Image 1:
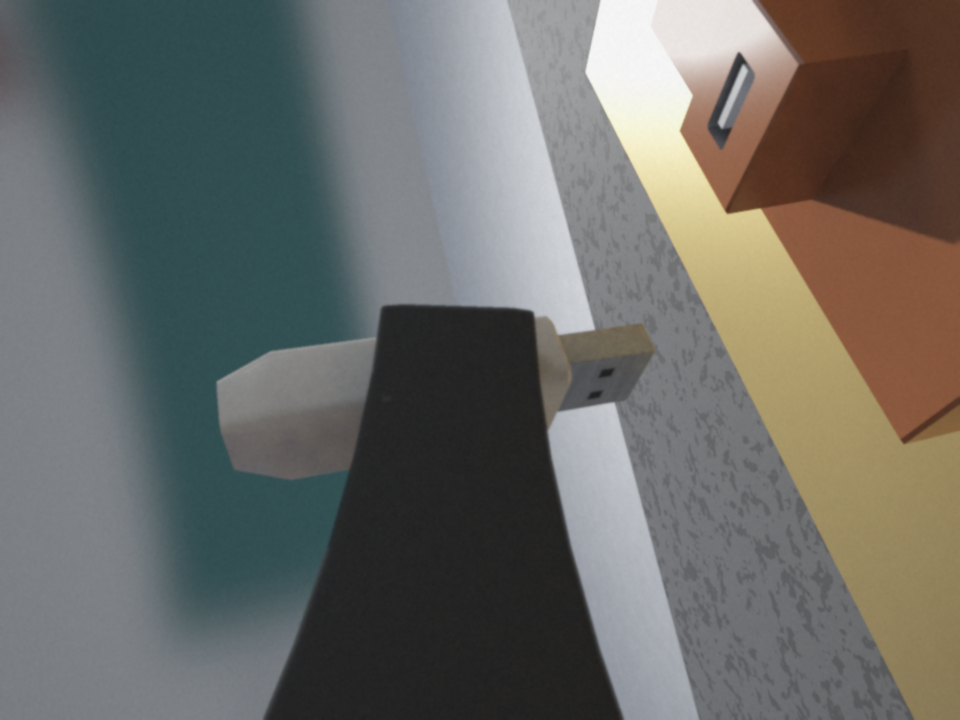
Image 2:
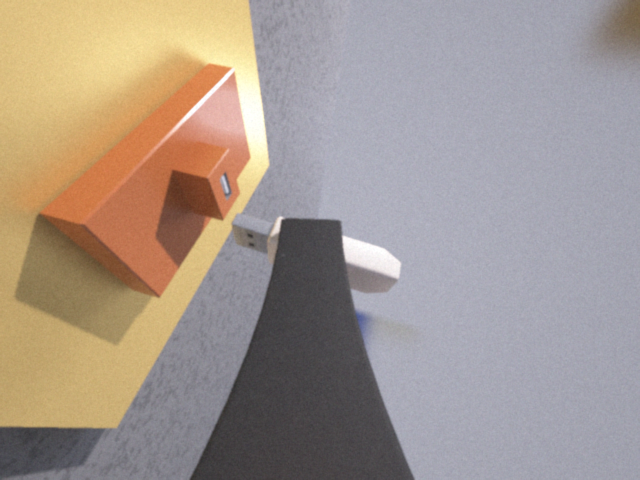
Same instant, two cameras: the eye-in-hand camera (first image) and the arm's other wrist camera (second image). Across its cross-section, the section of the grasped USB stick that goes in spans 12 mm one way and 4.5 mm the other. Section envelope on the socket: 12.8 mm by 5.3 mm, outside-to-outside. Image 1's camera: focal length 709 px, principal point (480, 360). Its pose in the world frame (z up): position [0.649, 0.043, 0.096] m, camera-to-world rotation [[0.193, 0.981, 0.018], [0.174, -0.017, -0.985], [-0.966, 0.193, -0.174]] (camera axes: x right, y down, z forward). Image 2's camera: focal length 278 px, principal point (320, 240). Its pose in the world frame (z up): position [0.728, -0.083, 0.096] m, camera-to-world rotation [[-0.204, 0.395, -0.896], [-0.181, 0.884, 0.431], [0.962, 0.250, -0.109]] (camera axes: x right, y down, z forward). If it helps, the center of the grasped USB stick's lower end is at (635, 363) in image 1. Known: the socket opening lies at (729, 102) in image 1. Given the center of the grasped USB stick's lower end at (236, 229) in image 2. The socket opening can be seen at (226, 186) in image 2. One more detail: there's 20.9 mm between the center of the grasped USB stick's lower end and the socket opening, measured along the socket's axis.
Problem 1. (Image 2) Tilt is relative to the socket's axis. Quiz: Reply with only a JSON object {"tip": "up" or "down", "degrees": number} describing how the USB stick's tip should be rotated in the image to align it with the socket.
{"tip": "down", "degrees": 3}
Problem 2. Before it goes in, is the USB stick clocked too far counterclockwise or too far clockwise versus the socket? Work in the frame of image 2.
counterclockwise
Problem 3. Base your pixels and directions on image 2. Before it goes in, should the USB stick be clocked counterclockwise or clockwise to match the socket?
clockwise
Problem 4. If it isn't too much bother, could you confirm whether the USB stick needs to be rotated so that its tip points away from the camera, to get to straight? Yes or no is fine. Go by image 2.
Yes
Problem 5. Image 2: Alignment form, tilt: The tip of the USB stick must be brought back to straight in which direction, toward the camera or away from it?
The tip must be brought back 4° away from the camera.
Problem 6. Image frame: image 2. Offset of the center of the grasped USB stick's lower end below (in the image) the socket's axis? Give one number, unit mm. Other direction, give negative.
13.8
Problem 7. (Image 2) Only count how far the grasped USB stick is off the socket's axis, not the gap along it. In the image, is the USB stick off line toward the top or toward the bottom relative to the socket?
Toward the bottom
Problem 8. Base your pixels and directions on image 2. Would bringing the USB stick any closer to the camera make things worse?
Yes
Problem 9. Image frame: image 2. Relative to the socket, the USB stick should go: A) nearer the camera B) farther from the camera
B
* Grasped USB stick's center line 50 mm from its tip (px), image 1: (231, 426)
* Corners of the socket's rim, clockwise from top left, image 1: (738, 48), (756, 75), (721, 152), (706, 126)
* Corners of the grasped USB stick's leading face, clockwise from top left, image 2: (237, 212), (241, 233), (235, 244), (230, 223)
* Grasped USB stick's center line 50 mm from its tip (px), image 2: (391, 277)
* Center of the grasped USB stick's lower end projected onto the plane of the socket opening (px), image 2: (175, 212)
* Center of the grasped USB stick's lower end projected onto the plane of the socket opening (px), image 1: (778, 333)
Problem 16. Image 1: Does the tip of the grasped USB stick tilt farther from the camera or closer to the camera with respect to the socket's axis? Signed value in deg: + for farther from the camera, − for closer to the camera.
4
